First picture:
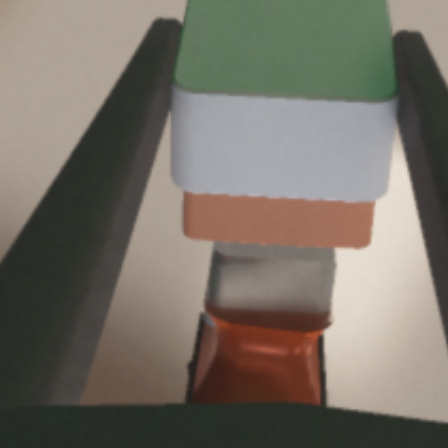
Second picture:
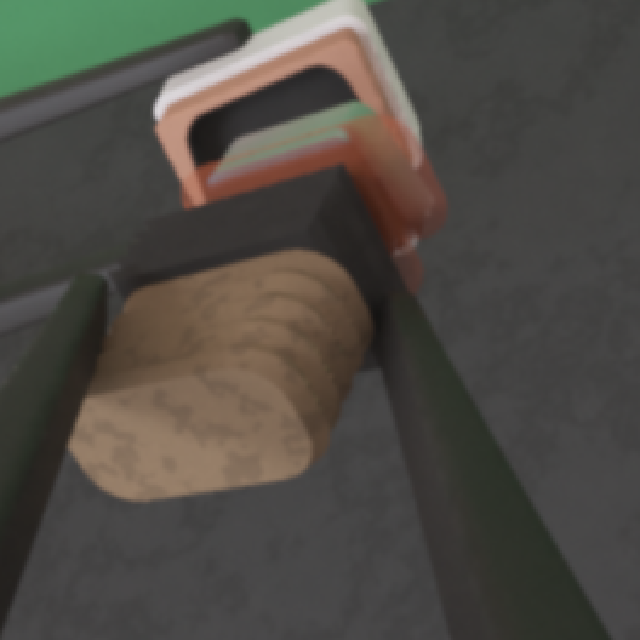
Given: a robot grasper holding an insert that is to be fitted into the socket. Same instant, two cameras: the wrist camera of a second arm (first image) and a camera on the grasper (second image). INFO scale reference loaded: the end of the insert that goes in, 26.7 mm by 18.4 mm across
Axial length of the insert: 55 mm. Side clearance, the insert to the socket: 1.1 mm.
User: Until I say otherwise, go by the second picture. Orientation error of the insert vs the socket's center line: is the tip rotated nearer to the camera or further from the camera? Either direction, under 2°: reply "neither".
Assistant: nearer

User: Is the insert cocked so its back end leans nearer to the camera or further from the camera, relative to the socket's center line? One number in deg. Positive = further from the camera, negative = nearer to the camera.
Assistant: 13

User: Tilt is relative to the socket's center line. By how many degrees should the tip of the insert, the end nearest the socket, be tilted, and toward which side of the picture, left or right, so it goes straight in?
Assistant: 13° to the left

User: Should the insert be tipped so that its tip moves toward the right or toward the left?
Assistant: Its tip should move toward the left.

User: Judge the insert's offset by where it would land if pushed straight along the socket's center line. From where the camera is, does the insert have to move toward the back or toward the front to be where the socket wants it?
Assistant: back

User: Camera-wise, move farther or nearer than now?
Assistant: Farther

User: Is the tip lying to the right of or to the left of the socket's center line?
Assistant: right

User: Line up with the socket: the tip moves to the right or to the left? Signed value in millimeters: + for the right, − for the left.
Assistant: -6.1
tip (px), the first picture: [276, 228]
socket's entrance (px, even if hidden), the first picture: [279, 170]
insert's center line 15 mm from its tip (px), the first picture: [264, 318]
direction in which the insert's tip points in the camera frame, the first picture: [0.12, -0.98, -0.18]
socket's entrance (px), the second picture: [284, 153]
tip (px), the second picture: [325, 173]
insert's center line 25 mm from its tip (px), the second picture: [269, 275]
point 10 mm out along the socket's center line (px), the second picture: [281, 176]
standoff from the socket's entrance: 16.1 mm
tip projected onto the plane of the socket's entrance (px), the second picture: [328, 135]
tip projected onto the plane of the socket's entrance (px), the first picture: [280, 141]

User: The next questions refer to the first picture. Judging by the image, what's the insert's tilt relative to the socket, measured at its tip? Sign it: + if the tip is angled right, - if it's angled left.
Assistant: 4°
